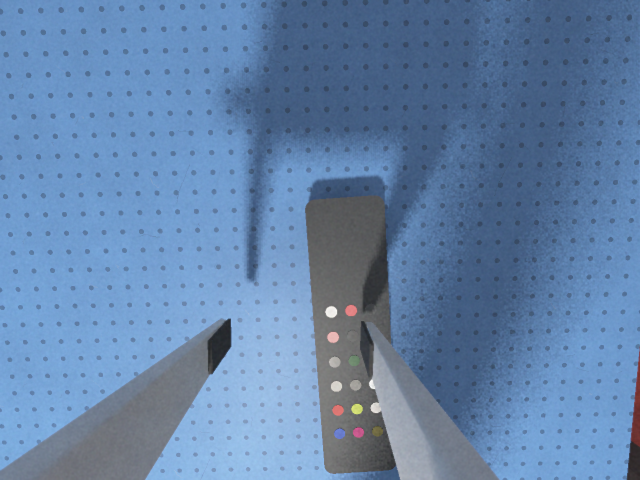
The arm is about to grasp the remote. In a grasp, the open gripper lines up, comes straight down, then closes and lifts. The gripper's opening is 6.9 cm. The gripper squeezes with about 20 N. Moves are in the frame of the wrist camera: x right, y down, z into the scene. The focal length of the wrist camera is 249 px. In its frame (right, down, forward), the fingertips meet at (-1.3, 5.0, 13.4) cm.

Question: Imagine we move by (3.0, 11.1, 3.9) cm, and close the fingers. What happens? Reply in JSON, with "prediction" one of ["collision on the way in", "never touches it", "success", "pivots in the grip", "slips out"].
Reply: {"prediction": "never touches it"}

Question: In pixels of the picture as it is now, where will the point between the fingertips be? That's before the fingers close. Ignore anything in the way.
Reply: (344, 472)

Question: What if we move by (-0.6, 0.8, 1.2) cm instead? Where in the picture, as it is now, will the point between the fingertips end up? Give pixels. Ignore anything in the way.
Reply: (288, 340)

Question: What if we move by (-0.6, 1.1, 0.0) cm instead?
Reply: (284, 354)

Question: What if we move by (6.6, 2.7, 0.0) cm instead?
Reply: (419, 383)

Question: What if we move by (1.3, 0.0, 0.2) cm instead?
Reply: (319, 332)

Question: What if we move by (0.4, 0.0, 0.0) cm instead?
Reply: (304, 333)

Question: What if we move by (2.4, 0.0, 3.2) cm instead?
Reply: (337, 315)

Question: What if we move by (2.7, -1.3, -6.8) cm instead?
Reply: (375, 382)

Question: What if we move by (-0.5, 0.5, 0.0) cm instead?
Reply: (285, 343)
